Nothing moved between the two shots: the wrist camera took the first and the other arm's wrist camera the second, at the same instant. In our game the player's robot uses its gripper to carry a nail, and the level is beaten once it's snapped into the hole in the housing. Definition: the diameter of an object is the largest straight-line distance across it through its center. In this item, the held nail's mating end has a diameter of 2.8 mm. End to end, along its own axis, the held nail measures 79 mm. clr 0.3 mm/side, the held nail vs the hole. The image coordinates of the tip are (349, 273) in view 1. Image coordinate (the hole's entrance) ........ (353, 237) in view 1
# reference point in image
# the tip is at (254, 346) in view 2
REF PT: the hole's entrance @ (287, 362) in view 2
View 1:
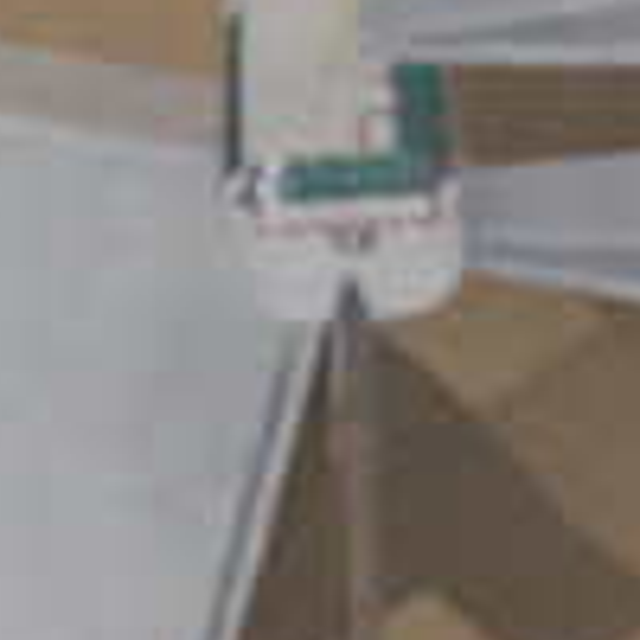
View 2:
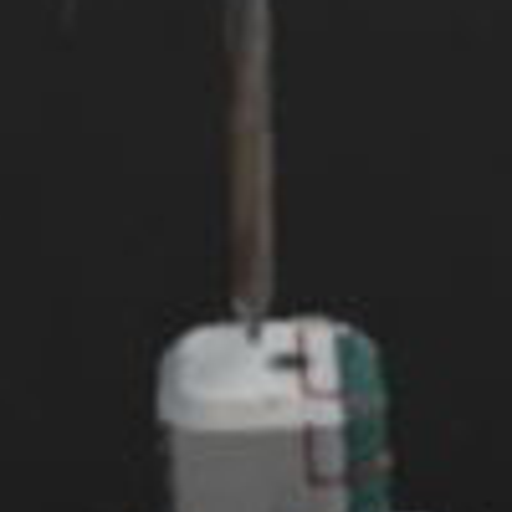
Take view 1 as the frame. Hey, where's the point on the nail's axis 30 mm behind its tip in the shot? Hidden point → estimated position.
(358, 569)
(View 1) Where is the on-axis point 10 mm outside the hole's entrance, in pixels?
(357, 332)
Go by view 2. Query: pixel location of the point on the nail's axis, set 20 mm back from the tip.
(247, 72)
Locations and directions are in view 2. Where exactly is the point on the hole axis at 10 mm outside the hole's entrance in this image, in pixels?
(279, 228)
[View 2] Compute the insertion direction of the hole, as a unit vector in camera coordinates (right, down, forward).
[0.07, 0.94, 0.33]
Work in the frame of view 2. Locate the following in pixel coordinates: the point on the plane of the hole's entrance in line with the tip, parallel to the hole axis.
(255, 361)
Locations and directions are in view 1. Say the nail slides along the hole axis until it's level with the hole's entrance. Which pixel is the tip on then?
(349, 262)
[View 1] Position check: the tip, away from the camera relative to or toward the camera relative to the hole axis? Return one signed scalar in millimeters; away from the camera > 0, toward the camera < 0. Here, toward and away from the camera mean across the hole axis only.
2
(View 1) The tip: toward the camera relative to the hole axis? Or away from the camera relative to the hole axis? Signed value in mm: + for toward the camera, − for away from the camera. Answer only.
-2
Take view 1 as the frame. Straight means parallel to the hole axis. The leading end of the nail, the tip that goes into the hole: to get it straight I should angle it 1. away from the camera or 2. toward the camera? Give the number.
2
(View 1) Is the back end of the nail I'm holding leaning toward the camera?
Yes.
